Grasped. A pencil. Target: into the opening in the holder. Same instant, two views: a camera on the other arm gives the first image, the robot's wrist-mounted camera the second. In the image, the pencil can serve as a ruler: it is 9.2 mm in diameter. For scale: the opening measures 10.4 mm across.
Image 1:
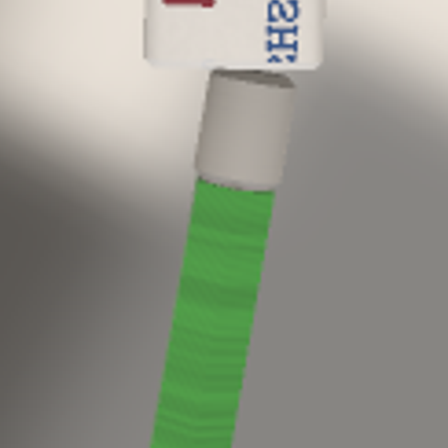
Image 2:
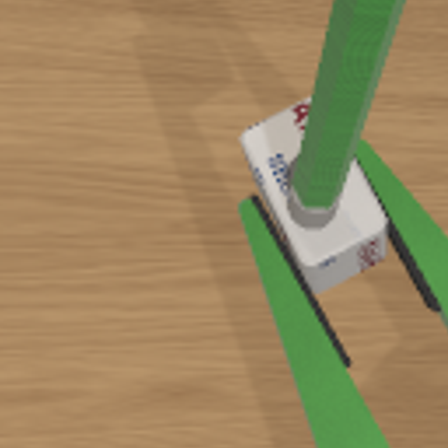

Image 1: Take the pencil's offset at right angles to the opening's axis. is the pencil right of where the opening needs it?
yes
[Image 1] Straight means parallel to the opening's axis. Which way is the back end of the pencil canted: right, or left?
It's canted left.
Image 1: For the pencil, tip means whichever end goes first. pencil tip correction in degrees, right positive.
-8.9
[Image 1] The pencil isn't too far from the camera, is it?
No, it isn't.
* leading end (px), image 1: (254, 70)
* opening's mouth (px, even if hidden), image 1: (225, 60)
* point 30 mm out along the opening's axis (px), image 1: (220, 343)
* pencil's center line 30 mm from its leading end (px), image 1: (204, 360)
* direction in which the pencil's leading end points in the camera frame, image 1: [0.17, -0.98, 0.07]
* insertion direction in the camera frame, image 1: [0.02, -1.00, 0.06]
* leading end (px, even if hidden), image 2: (311, 207)
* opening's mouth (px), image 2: (312, 176)
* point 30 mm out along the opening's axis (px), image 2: (303, 128)
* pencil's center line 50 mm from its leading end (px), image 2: (340, 105)
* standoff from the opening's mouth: 1 mm
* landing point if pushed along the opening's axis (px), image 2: (312, 208)
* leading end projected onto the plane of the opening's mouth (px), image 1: (254, 64)
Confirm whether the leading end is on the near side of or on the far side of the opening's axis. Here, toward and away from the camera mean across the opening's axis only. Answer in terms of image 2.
near side
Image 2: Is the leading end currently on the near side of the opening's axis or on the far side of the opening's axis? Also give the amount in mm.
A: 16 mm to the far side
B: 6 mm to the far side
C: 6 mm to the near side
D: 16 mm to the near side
C
